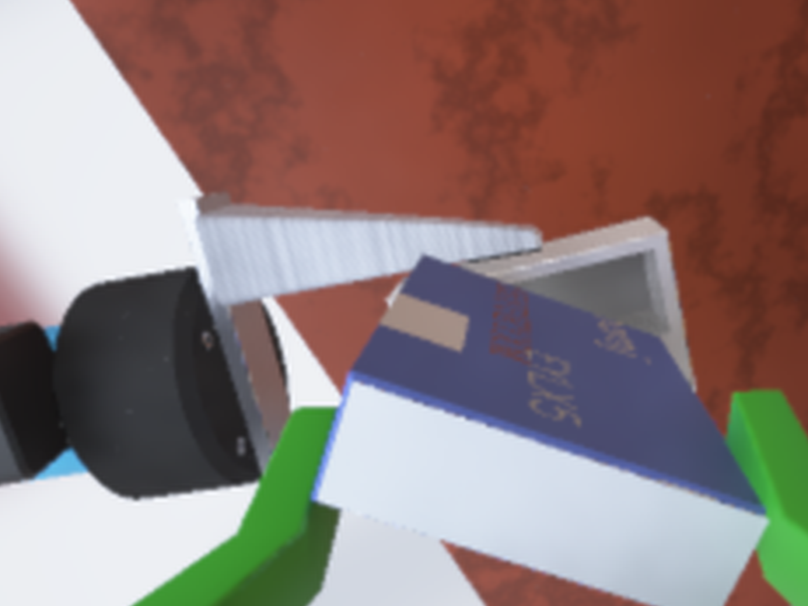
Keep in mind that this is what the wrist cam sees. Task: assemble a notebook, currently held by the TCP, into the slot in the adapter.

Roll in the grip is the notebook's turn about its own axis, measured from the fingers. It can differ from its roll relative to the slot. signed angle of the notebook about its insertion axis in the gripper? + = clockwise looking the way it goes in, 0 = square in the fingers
+22°
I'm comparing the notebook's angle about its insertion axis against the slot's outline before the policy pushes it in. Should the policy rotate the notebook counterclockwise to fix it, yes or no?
Yes.
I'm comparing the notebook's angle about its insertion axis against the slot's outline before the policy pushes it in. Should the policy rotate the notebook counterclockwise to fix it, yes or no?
Yes.
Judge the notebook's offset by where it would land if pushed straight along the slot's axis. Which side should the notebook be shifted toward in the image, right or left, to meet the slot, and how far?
Right, 3.5 mm
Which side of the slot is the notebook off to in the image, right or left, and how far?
Left, 3.5 mm
